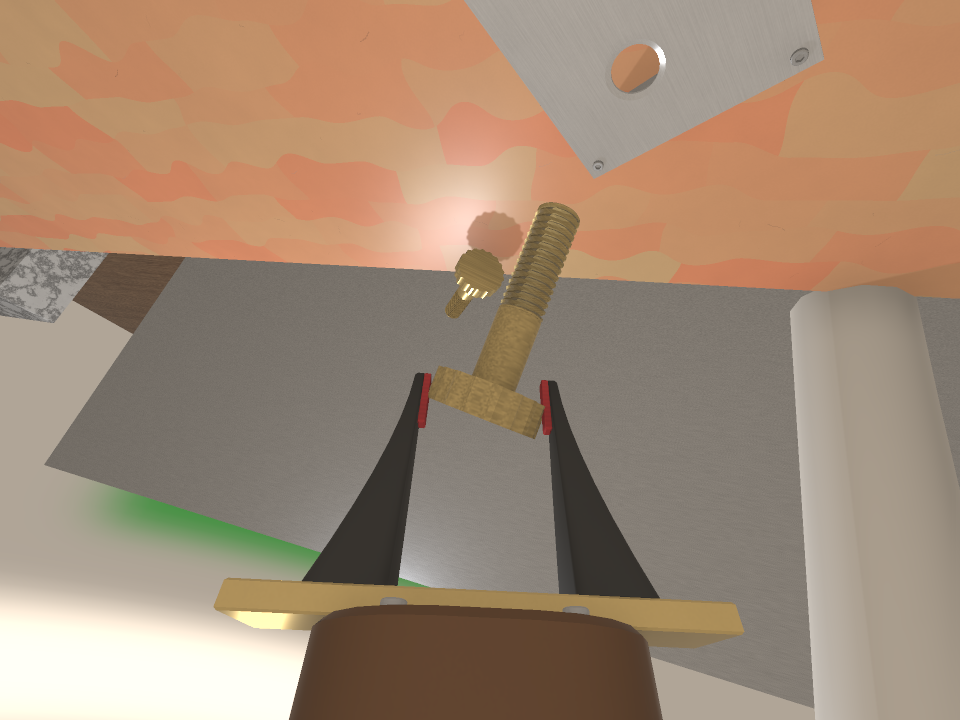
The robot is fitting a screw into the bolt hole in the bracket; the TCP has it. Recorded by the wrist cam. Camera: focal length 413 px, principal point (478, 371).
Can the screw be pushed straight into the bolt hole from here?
Not yet. Swing the screw's back end 9 degrees right and 16 degrees toward the camera, pivoting on its tip. Shift the screw 16 mm right and 15 mm toward the camera. Then slide it straight in.
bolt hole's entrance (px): (634, 71)
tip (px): (558, 215)
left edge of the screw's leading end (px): (539, 209)
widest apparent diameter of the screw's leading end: 41 px
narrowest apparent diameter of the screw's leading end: 21 px
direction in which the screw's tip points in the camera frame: [0.36, -0.93, 0.10]
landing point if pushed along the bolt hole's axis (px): (583, 107)
